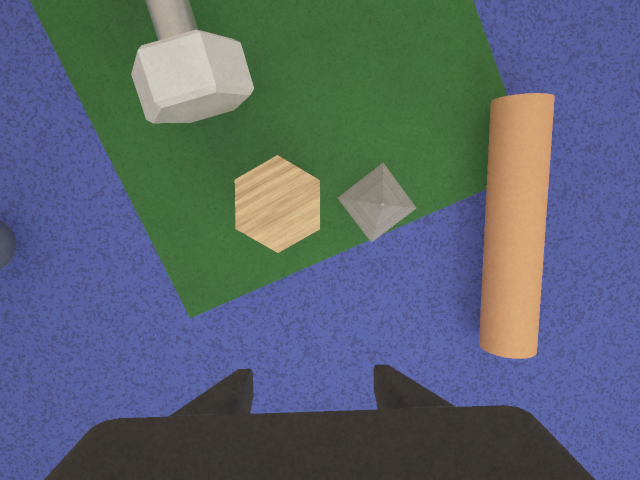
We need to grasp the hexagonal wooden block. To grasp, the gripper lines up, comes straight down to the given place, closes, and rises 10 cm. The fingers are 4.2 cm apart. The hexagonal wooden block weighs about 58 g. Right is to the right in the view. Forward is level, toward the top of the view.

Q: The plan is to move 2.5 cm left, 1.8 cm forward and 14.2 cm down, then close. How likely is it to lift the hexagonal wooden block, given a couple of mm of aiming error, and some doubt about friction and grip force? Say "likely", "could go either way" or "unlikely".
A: unlikely

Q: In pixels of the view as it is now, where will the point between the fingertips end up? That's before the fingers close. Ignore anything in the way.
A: (275, 258)

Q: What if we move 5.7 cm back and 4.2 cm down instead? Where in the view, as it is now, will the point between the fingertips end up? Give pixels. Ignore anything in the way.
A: (313, 453)

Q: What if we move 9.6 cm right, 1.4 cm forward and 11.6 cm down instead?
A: (464, 271)

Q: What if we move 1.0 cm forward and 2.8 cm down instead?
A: (313, 324)

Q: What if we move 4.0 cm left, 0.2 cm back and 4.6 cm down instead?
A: (226, 336)

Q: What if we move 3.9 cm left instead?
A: (202, 381)

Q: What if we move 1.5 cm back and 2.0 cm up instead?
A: (314, 458)

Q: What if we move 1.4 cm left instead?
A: (271, 381)

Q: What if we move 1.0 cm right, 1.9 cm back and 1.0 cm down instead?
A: (340, 414)
